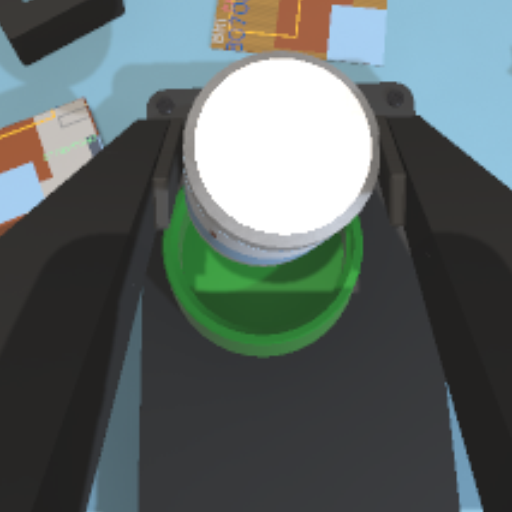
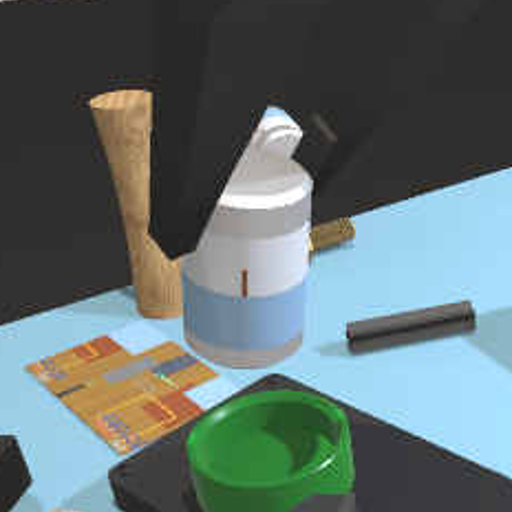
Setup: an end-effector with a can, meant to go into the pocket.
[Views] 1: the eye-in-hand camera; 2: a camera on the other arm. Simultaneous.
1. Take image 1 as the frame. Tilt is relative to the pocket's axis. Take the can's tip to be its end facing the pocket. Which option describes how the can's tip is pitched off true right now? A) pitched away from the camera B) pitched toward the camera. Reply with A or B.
A

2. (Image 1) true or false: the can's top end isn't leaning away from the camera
true

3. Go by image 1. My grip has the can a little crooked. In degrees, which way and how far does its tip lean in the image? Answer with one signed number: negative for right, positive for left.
4°

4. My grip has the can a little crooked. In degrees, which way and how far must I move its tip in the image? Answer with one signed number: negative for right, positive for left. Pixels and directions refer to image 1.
-4°

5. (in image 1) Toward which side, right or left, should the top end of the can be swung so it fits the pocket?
left

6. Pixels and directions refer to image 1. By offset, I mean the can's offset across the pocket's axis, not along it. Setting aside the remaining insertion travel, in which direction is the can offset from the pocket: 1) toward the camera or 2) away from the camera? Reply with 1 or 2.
2

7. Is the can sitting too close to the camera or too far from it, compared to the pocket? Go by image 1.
Too far

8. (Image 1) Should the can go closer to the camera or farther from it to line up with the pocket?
Closer
